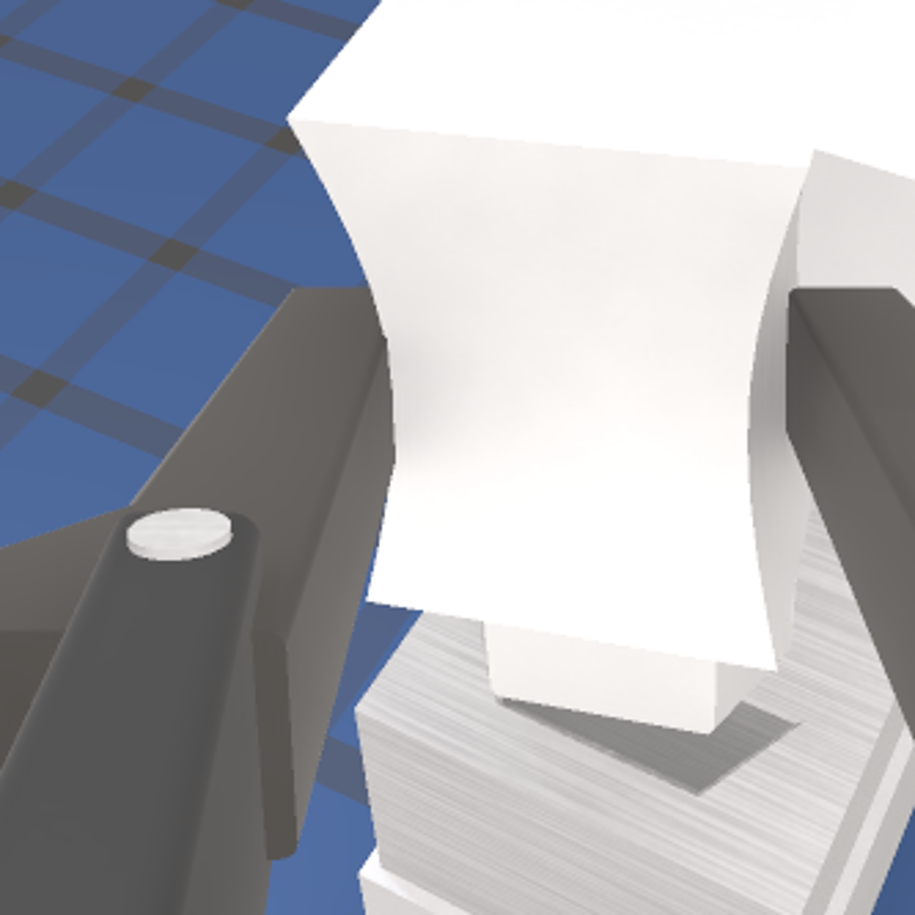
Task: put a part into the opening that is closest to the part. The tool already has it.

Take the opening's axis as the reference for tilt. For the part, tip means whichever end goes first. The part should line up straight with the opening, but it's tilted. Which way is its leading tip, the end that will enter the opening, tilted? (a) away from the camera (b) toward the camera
b
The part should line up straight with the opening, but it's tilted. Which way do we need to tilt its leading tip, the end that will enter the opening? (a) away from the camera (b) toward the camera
a
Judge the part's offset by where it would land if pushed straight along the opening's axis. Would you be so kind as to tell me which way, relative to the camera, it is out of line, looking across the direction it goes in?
Toward the camera
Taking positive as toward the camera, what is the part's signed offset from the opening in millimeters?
+2.3 mm
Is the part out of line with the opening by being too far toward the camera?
Yes
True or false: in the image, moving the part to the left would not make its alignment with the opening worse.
False
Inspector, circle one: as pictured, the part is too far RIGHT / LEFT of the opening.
Left
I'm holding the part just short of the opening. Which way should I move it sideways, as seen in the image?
Right.
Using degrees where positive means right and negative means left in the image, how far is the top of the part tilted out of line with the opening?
-3.3°
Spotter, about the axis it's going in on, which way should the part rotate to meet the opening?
Clockwise
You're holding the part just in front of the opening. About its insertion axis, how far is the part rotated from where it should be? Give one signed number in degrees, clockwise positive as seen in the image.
-12.8°
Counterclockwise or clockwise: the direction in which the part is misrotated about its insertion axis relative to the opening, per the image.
counterclockwise
